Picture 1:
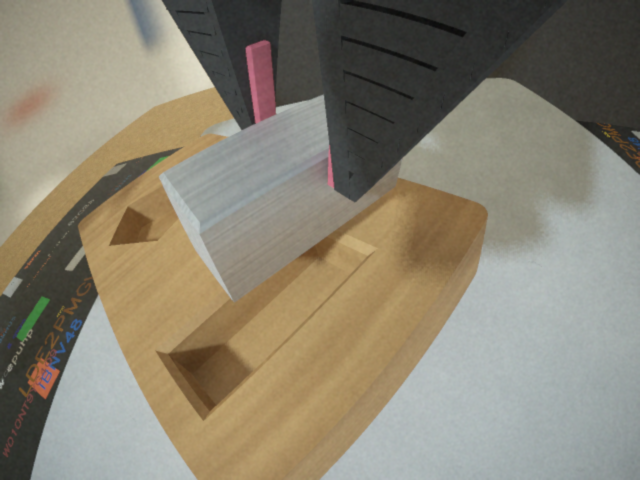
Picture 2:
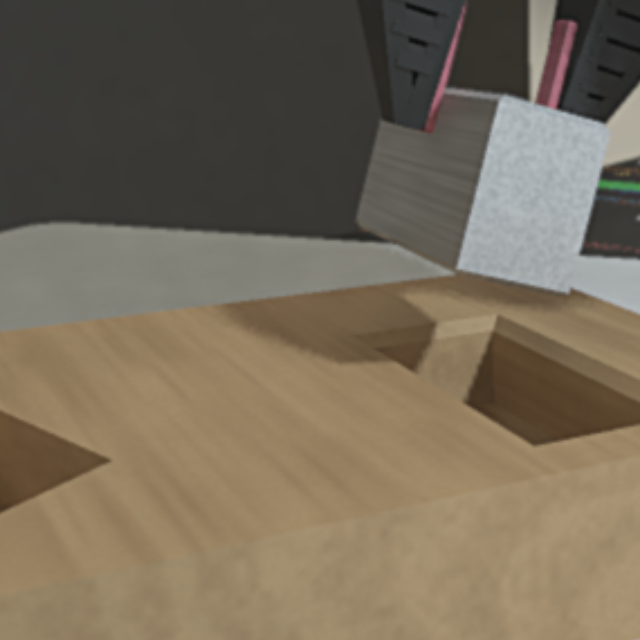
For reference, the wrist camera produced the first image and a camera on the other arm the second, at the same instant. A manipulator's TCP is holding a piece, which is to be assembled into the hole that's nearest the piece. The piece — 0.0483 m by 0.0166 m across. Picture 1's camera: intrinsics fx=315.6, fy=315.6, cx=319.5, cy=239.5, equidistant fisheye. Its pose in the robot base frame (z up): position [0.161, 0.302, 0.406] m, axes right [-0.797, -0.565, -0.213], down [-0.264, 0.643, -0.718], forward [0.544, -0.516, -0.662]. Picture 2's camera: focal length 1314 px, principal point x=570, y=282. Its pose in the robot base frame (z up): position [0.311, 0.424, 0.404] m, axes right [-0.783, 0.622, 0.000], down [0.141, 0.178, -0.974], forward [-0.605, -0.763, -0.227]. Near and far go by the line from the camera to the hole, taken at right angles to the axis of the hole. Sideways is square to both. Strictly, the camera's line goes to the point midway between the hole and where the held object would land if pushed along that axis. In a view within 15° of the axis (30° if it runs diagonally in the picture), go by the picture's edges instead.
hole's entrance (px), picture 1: x=263, y=302
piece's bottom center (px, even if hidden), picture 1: x=301, y=217
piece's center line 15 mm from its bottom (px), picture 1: x=298, y=169
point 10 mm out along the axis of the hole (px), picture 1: x=247, y=275
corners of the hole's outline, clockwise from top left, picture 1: x=163, y=350, x=308, y=223, x=366, y=250, x=205, y=408
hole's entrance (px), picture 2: x=513, y=369
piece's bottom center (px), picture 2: x=451, y=259
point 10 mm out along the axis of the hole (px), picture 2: x=512, y=299
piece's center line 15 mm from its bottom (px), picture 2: x=476, y=161
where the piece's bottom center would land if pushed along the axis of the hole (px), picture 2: x=452, y=339
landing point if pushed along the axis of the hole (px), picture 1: x=313, y=254

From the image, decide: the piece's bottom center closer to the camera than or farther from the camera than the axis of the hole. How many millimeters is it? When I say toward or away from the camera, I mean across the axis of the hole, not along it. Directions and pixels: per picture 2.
16 mm farther

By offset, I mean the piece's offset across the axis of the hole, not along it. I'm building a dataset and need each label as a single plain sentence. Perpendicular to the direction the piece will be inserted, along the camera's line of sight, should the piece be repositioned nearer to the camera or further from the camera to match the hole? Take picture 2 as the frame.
It should be repositioned nearer to the camera.

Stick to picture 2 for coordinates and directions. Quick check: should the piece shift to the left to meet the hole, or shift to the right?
It should shift to the right.

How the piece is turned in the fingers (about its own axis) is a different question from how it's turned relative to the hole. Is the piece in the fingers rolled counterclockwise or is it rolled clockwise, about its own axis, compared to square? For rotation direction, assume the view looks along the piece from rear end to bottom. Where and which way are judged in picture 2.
clockwise

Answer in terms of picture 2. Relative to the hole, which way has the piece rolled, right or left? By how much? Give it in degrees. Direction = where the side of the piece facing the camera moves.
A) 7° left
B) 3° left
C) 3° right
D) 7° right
A

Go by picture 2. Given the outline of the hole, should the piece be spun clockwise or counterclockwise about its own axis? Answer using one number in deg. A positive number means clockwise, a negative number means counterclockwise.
-7

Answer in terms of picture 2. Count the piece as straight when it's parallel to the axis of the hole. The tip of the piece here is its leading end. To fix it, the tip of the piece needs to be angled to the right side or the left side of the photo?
It needs to be angled to the right side.

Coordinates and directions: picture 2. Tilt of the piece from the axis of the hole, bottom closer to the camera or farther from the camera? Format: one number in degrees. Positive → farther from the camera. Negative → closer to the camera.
-8

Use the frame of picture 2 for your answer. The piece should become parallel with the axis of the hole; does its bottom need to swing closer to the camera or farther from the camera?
farther
